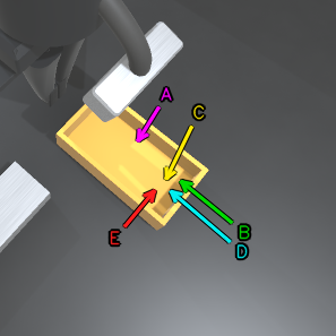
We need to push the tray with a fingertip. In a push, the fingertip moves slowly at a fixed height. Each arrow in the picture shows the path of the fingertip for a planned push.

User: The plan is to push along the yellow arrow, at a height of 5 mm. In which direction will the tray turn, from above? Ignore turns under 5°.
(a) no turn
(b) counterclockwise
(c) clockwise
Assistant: c
